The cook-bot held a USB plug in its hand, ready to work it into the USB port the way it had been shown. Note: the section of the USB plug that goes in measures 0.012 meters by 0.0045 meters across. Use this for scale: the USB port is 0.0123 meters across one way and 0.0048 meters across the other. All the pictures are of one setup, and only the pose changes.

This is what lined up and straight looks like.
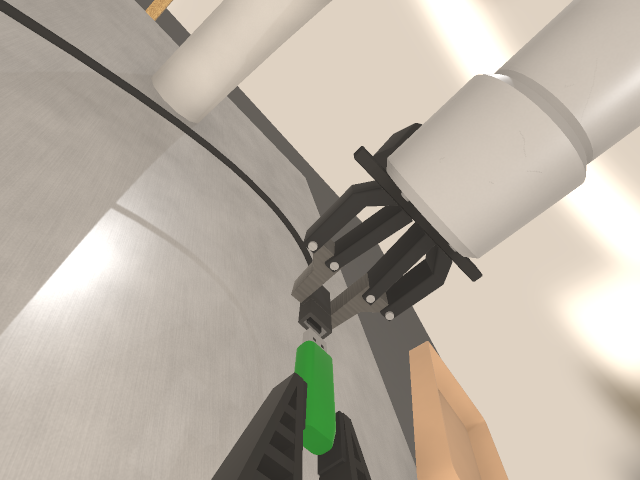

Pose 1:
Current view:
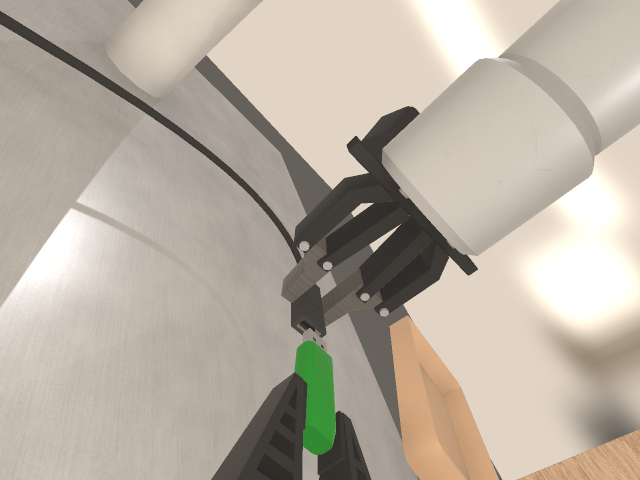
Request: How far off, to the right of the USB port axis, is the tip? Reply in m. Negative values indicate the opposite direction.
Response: 0.002

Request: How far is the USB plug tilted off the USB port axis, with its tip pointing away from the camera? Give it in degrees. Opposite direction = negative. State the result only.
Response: 5

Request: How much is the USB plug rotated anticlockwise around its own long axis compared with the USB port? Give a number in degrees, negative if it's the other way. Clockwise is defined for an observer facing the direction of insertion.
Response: 0

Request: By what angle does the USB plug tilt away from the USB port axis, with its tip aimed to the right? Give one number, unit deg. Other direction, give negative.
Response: 4

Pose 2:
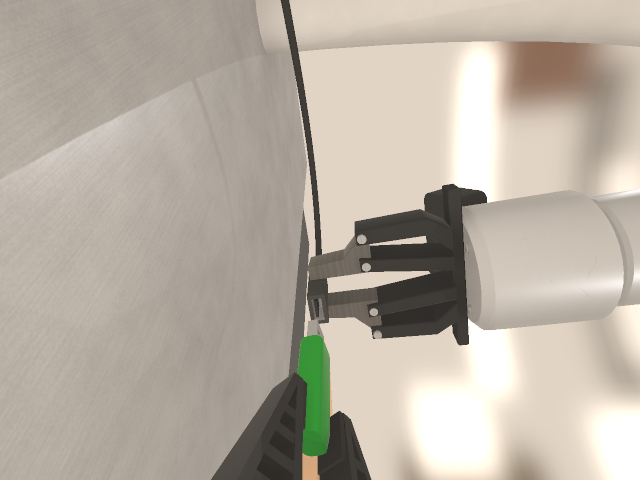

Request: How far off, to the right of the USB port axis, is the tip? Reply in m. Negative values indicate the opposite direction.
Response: -0.001

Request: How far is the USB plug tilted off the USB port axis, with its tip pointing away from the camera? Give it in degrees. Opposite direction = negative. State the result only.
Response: -7

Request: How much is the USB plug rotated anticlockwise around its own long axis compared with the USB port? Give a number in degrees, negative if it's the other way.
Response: 8

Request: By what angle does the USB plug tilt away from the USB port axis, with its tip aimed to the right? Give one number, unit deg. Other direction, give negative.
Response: 1

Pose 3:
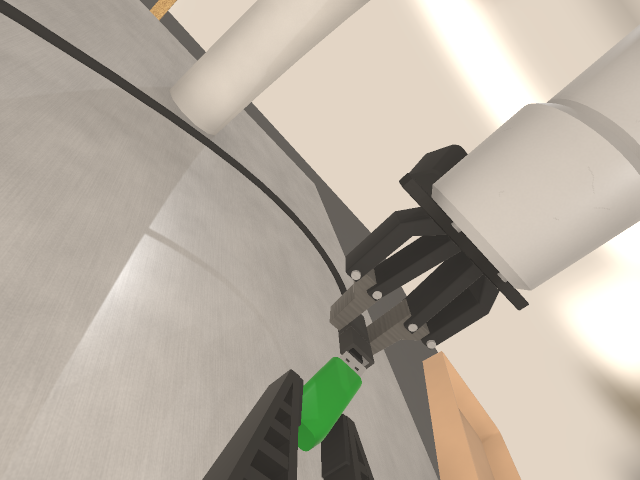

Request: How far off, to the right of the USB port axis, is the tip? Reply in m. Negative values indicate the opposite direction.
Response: -0.002

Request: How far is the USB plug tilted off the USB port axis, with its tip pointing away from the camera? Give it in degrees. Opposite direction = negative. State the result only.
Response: 19

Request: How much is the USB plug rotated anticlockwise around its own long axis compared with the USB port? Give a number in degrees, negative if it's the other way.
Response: 17

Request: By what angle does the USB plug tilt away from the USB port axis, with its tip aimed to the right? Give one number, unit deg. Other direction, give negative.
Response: 24

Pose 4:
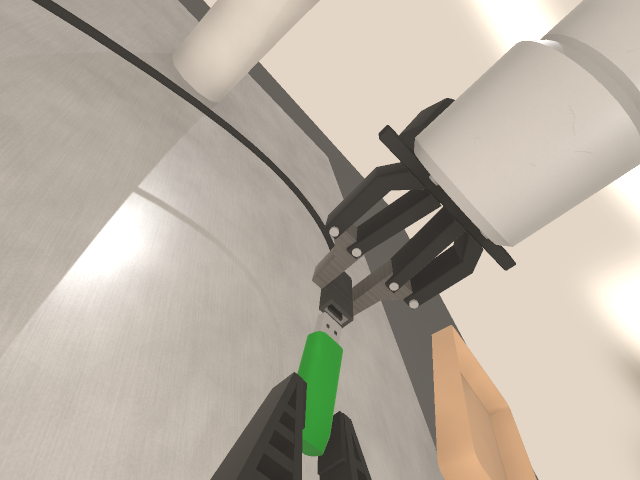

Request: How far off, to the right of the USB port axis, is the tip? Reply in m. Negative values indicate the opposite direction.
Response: -0.003

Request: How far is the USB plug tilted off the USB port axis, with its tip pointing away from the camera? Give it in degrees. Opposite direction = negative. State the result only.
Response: -13

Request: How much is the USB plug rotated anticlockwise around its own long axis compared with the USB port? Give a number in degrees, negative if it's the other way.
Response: -4

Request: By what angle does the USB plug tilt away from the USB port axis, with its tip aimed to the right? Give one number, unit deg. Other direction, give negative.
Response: 7

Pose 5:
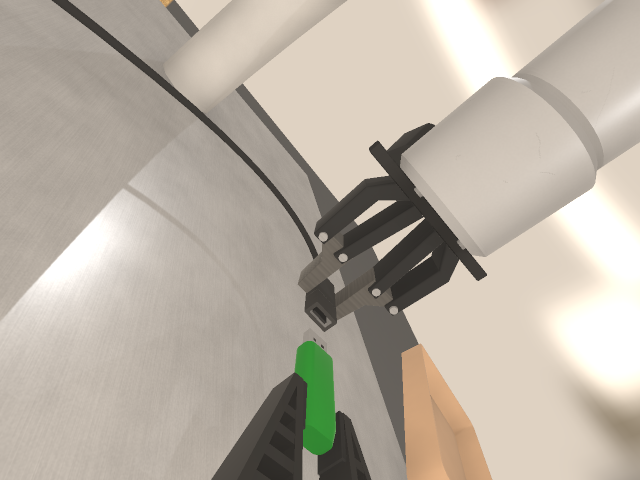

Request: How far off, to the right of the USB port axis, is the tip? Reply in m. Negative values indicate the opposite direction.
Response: -0.003

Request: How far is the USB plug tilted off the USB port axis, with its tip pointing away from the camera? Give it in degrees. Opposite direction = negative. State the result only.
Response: 0

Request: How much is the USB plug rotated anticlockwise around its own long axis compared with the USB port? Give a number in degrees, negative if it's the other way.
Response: 3

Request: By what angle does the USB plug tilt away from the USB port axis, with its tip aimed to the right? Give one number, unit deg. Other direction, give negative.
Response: 0
